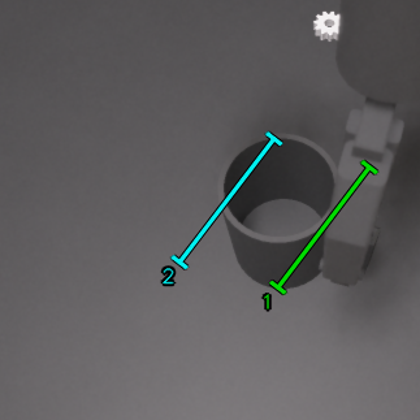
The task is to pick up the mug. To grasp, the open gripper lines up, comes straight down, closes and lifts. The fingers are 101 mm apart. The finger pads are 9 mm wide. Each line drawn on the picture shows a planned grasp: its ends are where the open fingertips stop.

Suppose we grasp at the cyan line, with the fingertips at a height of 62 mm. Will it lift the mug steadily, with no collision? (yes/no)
no
